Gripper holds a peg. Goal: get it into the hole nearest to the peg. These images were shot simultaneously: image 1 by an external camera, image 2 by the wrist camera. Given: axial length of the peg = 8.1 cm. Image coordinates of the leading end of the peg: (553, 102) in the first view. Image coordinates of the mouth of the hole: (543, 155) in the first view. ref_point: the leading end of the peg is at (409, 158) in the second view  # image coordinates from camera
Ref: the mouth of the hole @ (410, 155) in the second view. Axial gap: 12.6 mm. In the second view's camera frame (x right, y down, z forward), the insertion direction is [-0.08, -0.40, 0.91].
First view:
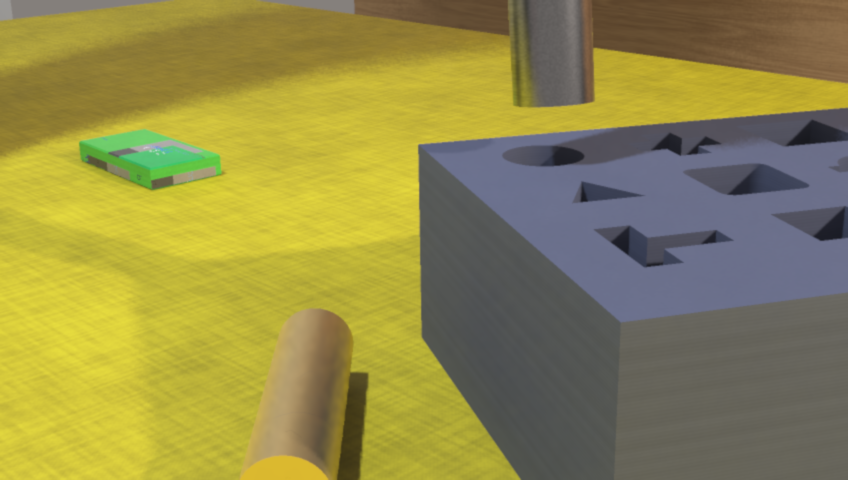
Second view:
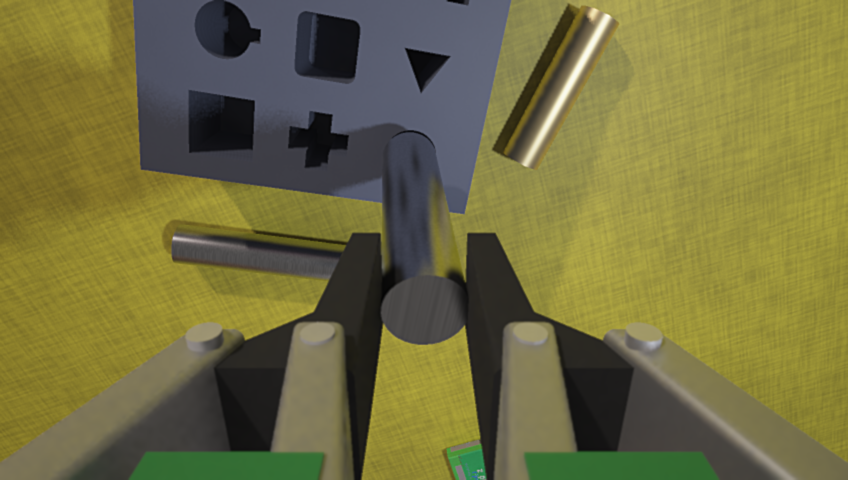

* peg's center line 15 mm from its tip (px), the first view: (551, 34)
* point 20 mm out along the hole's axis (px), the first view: (544, 68)
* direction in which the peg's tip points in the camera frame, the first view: [0.07, 0.98, 0.21]
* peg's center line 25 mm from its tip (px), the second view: (412, 190)
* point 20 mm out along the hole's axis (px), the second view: (413, 171)
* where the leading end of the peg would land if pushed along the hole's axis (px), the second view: (407, 149)
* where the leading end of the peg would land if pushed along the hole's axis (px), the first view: (552, 157)

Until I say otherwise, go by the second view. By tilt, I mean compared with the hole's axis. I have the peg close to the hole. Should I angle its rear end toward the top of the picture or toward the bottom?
Top

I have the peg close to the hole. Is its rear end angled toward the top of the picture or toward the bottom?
Bottom

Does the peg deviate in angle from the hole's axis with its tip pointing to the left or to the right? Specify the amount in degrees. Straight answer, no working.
1° right

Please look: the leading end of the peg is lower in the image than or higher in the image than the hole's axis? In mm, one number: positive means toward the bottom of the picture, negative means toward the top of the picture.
-2.4

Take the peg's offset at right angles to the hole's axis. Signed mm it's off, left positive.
1.1 mm

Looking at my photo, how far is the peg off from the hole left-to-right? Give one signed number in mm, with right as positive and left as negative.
-1.1 mm
